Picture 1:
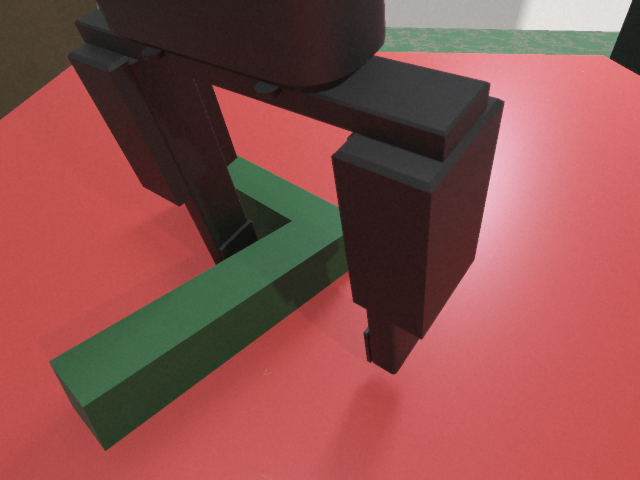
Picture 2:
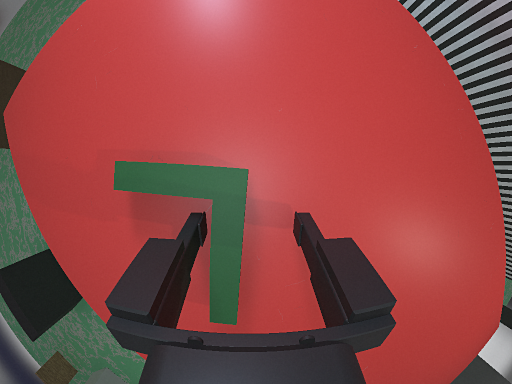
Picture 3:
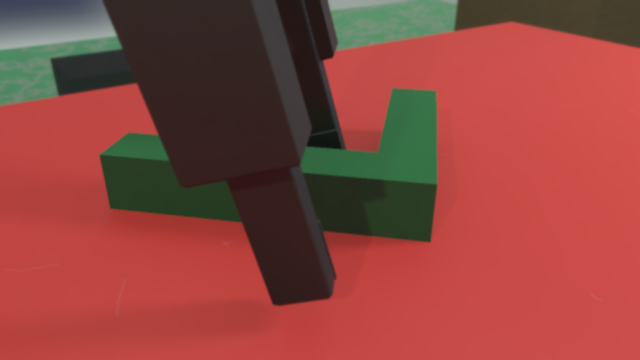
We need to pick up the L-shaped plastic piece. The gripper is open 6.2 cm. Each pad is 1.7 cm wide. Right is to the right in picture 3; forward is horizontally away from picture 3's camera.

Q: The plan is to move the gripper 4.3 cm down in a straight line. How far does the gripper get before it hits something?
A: About 0.4 cm
